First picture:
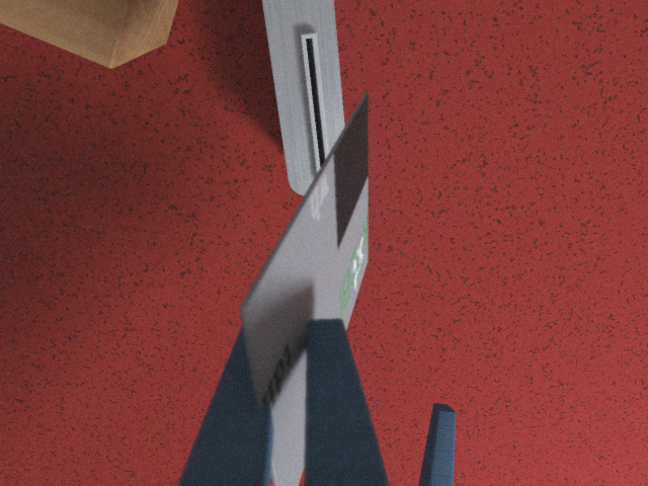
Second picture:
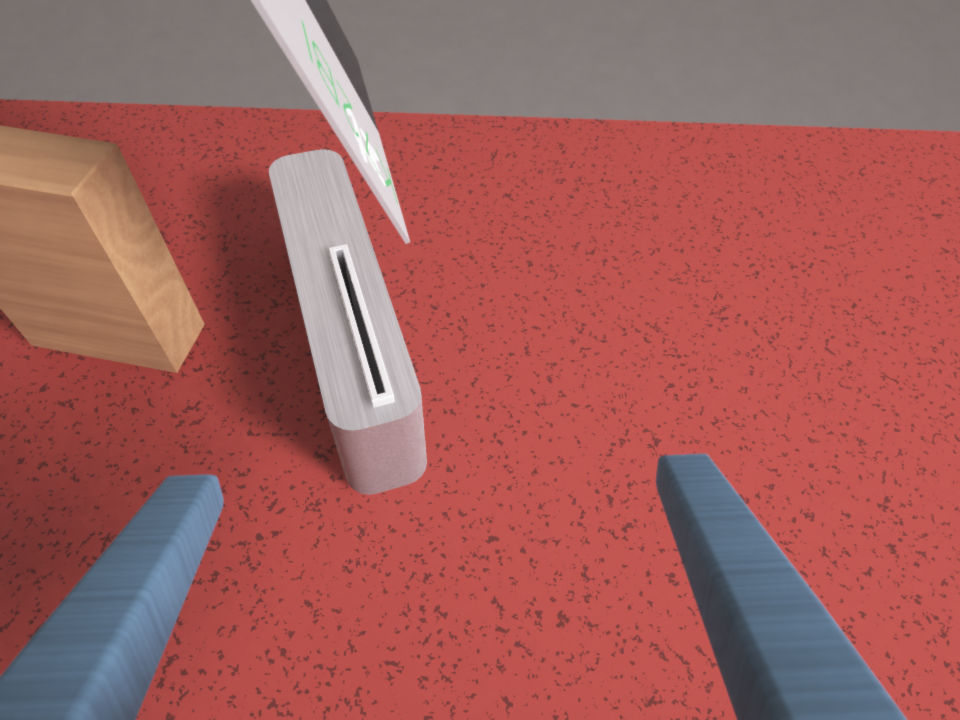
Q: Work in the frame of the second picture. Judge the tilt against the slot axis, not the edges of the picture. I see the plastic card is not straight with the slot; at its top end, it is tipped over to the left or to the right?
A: It is tipped to the left.
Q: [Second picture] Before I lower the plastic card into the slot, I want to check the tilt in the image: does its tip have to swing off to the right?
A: No
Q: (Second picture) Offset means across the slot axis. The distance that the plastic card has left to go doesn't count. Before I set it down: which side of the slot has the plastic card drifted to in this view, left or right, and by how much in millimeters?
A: Right, 11.4 millimeters
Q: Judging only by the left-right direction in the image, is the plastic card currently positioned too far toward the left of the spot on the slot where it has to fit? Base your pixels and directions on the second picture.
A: No
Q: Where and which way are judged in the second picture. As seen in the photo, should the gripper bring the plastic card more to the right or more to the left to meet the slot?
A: It should bring it more to the left.
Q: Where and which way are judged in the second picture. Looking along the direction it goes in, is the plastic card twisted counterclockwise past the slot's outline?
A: No.
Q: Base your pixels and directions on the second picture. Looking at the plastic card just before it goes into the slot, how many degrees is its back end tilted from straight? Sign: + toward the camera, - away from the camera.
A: +8°
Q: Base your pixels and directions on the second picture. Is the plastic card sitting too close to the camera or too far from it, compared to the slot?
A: Too close
